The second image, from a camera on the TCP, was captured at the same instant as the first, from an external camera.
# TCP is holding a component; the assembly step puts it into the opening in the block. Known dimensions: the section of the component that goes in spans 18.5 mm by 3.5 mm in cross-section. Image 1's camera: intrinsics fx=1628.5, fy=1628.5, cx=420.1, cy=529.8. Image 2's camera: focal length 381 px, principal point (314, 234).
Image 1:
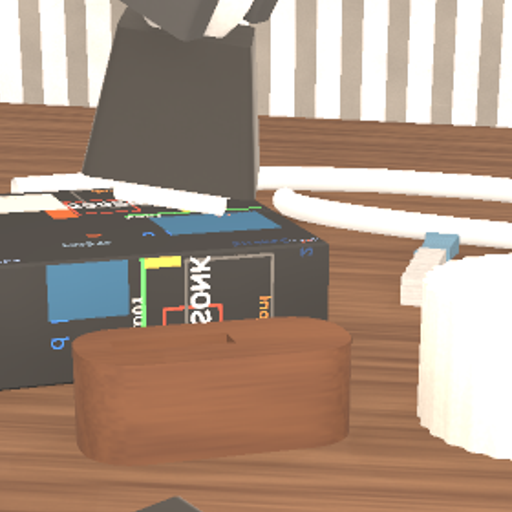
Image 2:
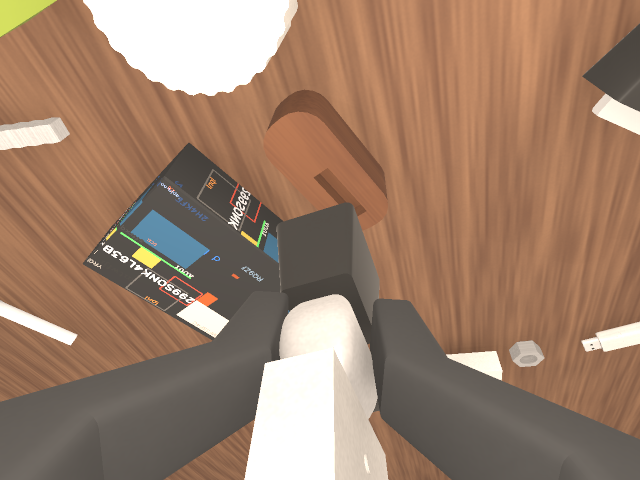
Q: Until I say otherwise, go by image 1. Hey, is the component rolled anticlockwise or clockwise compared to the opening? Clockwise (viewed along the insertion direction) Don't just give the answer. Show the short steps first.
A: Across its tip, its midline runs from (117, 196) to (222, 212)
Matched to the opening, that would run from (118, 202) to (220, 206)
So it's rolled about 19° clockwise
=> Clockwise

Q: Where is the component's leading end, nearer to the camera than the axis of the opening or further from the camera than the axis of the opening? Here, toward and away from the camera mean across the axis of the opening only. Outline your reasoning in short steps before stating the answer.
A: Image 1: tip at (170, 204), opening at (172, 342)
Image 2: tip at (330, 243), opening at (340, 194)
Let g be the gap along the axis, d the offset away from image 1's camera, and s the offset to the right in image 1
s ≈ 0.0 mm
In image 1 it looks 22.9 mm out along the axis: 0.96 g + 0.29 d = 22.9
In image 2 it looks -2.3 mm across the axis (right is positive): -0.9 d - 0.43 s = -2.3
Solving: g = 23.1 mm, d = 2.6 mm
=> Further

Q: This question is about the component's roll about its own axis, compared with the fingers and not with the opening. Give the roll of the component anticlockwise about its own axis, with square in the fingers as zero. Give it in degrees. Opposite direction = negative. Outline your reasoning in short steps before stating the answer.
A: Across its tip, its midline runs from (117, 196) to (222, 212)
Square in the fingers, that would run from (122, 191) to (217, 217)
So it's rolled about 21° anticlockwise
=> 21

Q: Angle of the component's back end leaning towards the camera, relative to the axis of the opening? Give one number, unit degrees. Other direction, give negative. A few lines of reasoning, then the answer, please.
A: If it were straight, the component would be seen about 78° from end-on
It's seen about 71° from end-on
Its back end leans 78 - 71 = 7° nearer to the camera, so its tip points further from the camera
=> 7

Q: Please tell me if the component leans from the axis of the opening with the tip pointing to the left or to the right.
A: Left

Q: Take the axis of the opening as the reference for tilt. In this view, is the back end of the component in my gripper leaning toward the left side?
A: No
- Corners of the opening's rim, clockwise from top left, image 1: (108, 341), (226, 332), (236, 342), (116, 351)
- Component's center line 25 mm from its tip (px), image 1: (185, 54)
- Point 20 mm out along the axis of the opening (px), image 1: (170, 226)
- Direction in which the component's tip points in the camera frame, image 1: [-0.17, 0.86, 0.47]
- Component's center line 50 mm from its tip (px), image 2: (330, 402)
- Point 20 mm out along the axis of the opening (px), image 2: (338, 234)
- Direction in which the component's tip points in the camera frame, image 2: [0.03, -0.52, 0.85]
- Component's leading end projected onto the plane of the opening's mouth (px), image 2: (333, 197)
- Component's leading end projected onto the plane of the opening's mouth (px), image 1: (172, 337)

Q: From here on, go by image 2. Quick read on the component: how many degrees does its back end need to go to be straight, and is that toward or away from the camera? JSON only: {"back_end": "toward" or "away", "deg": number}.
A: {"back_end": "away", "deg": 9}

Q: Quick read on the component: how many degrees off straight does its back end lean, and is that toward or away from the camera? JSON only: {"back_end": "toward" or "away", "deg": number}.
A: {"back_end": "toward", "deg": 9}
